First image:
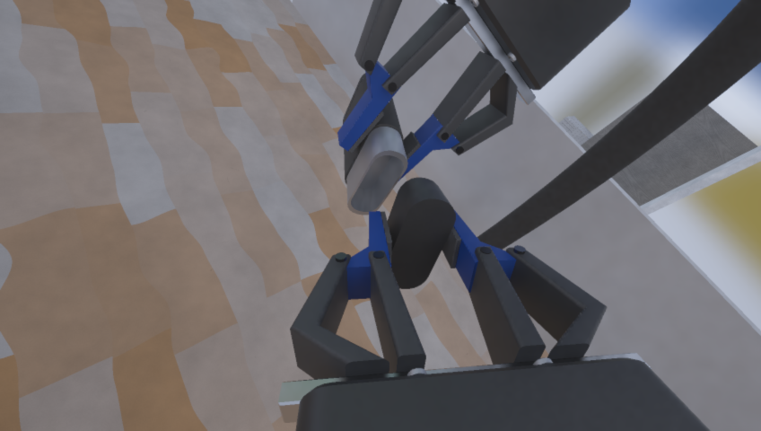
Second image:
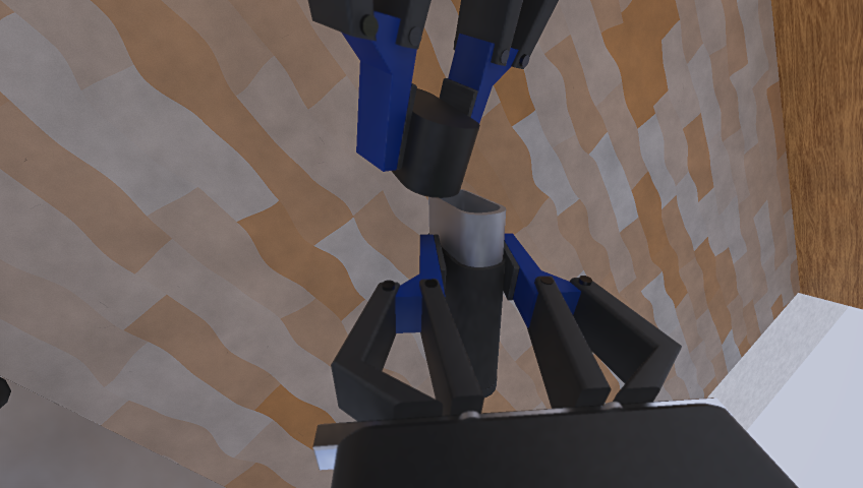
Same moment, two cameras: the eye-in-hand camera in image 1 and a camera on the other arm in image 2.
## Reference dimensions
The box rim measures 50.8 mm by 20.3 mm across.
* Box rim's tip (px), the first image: (375, 186)
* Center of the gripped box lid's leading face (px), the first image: (408, 221)
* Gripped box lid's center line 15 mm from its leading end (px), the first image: (413, 235)
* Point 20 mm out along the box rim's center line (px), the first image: (379, 212)
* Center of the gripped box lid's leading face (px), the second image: (412, 166)
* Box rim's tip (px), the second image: (463, 199)
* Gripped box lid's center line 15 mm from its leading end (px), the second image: (420, 131)
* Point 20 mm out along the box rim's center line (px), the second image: (464, 154)
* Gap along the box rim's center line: 16 mm
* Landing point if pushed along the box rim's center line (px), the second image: (414, 202)
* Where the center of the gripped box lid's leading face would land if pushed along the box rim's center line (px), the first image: (404, 201)
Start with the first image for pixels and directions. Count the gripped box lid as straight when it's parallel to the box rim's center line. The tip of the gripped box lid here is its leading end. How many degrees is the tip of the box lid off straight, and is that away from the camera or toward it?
19°, away from the camera
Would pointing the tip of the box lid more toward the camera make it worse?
No
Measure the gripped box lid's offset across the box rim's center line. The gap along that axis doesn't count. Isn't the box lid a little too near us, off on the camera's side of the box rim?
No
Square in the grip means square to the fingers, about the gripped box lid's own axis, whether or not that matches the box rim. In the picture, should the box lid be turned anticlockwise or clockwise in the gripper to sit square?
anticlockwise
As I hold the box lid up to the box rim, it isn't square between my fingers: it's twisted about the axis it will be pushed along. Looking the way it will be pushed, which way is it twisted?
Clockwise
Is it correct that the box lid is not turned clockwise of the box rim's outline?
Yes
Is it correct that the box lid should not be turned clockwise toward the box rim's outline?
No
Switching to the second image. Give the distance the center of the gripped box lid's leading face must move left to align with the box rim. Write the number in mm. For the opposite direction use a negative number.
-22
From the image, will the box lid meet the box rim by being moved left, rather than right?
No
